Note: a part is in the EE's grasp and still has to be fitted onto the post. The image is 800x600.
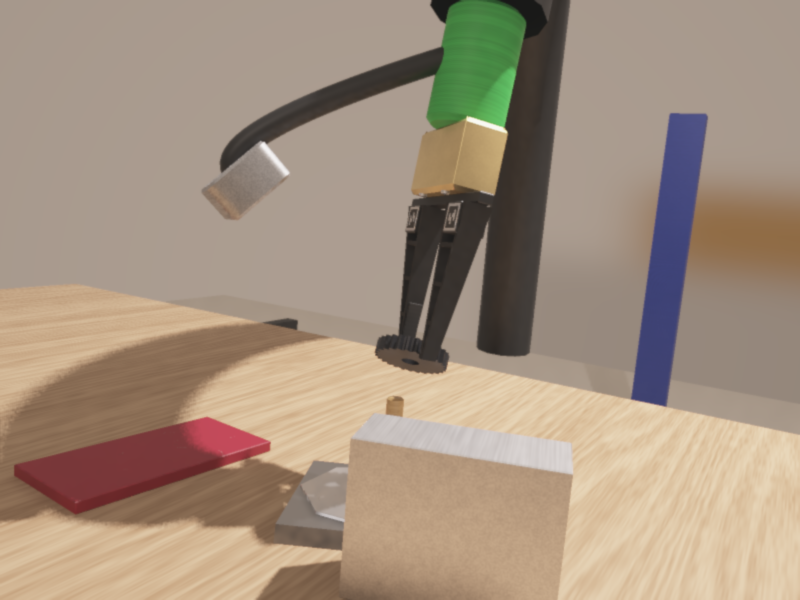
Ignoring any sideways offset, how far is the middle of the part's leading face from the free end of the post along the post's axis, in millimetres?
22.7 mm
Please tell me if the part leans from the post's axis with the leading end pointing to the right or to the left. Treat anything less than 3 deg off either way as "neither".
Left
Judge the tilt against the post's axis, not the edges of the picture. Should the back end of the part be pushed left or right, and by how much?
Left, 8°
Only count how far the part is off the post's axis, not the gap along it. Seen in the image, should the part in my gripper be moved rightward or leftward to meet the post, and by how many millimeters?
Leftward, 6.8 mm
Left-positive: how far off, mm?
-6.8 mm
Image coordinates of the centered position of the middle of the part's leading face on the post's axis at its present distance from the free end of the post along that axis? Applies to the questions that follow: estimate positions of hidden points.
(398, 359)
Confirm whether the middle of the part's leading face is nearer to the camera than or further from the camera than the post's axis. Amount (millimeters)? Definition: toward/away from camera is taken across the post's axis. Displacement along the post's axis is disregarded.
Can't tell exactly from this view: somewhere between 11.0 mm nearer and 2.0 mm further. A closer look or another angle would help.
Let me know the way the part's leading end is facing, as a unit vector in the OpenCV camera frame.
[-0.23, 0.91, -0.35]
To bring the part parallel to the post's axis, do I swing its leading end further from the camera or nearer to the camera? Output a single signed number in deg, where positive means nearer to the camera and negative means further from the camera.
-25
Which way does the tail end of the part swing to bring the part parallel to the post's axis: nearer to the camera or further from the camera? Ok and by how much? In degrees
Nearer, 25 deg
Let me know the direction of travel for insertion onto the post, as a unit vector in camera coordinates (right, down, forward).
[-0.09, 0.99, 0.06]
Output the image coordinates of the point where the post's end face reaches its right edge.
(402, 397)
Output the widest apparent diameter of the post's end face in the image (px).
13 px
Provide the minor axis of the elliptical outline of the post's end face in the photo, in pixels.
3 px
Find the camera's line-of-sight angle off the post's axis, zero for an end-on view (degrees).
78 deg
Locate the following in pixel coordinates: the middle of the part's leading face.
(410, 361)
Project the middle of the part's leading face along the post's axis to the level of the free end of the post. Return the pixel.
(406, 399)
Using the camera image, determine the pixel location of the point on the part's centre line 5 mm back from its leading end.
(412, 353)
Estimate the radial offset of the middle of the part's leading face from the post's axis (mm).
7.9 mm
